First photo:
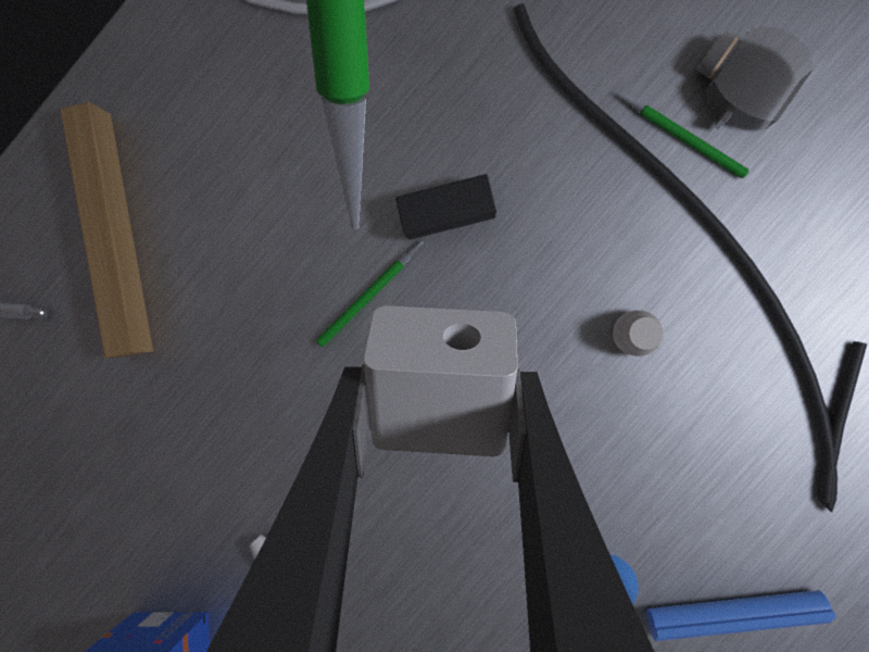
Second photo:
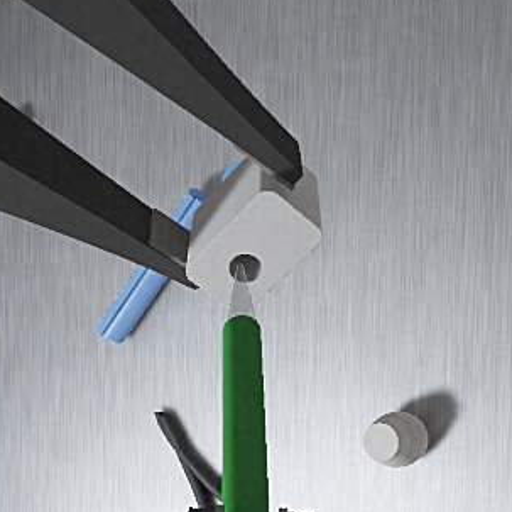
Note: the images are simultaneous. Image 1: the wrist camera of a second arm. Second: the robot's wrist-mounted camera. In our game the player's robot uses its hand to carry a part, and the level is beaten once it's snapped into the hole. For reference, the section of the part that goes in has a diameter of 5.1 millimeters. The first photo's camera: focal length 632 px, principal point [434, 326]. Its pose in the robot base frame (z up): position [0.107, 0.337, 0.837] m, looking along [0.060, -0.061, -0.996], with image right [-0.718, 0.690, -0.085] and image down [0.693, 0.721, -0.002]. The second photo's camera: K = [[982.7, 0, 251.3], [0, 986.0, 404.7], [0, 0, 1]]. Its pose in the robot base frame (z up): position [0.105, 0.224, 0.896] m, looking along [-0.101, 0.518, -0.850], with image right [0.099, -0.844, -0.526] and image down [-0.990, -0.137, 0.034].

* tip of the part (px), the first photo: [354, 227]
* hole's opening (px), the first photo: [461, 336]
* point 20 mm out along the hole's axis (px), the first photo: [466, 246]
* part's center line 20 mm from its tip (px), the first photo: [341, 73]
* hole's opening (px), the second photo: [245, 268]
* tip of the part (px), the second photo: [240, 266]
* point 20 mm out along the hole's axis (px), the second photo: [243, 324]
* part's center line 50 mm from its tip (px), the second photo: [245, 477]
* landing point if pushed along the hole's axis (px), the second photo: [243, 178]
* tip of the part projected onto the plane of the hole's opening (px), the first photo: [369, 388]
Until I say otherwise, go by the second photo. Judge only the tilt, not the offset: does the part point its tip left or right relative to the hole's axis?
left
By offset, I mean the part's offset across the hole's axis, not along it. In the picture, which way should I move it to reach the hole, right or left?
right
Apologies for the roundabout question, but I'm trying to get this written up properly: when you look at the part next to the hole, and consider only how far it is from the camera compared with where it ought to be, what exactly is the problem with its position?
It's too close to the camera
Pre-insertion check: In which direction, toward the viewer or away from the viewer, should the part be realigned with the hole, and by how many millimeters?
Away from the viewer, 20 mm
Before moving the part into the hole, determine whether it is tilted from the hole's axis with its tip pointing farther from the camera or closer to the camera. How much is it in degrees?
closer, 1.2 degrees
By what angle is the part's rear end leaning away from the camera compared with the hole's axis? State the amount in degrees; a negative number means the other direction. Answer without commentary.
1.2
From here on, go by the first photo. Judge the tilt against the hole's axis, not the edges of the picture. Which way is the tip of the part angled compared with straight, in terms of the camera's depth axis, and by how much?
Toward the camera, 2.3°
